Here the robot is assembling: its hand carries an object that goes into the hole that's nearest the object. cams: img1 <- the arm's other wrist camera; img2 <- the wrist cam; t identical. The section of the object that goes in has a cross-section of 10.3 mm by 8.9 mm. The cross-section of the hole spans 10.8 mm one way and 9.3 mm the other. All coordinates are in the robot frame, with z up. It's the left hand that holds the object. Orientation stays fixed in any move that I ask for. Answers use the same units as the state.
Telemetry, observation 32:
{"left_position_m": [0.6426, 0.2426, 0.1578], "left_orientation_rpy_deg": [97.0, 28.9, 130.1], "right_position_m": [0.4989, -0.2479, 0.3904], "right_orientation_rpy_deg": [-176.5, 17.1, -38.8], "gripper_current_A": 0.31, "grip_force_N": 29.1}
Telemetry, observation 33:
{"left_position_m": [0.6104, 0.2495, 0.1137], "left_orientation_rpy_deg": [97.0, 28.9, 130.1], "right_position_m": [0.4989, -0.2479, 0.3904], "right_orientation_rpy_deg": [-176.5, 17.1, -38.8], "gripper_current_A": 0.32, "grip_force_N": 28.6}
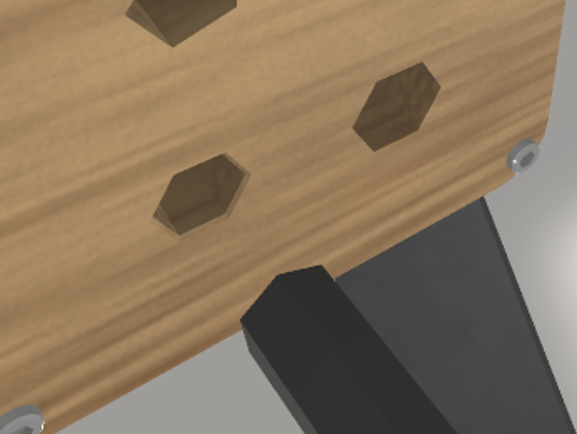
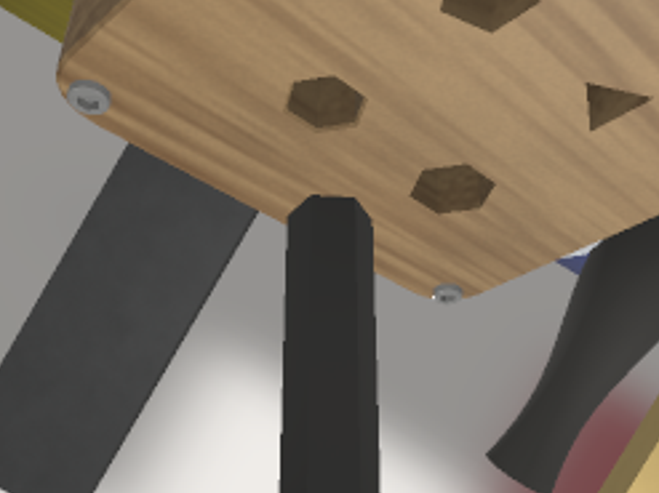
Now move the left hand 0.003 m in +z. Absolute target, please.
[0.6104, 0.2495, 0.1167]
